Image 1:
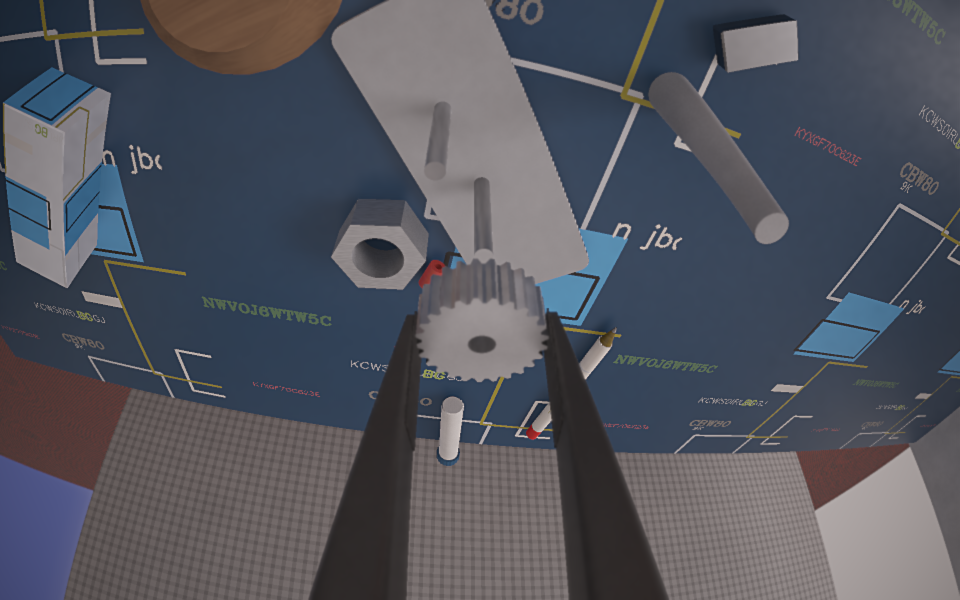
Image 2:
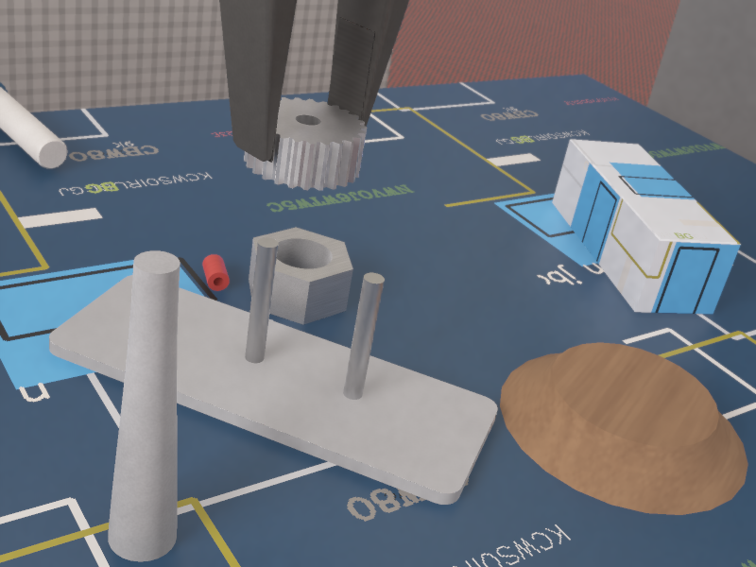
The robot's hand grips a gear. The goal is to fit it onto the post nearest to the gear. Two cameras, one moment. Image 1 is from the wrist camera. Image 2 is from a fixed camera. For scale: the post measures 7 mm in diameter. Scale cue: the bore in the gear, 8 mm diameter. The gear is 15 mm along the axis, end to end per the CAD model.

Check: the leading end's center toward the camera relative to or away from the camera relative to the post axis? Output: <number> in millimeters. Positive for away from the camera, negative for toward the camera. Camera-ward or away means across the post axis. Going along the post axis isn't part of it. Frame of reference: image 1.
-9.9

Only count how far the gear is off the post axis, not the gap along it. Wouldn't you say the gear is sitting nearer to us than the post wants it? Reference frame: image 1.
Yes
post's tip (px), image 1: [483, 256]
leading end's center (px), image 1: [481, 304]
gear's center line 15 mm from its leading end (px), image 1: [481, 344]
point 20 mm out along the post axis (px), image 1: [484, 295]
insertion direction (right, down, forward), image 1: [-0.01, -0.72, 0.69]
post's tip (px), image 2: [268, 242]
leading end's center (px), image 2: [302, 164]
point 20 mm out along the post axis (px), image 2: [274, 190]
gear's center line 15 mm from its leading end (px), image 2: [307, 120]
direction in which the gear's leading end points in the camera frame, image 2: [-0.16, 0.85, 0.50]
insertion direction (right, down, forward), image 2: [-0.16, 0.85, 0.50]
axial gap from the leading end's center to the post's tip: 33.3 mm
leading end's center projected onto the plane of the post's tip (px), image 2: [290, 254]
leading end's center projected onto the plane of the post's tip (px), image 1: [479, 235]
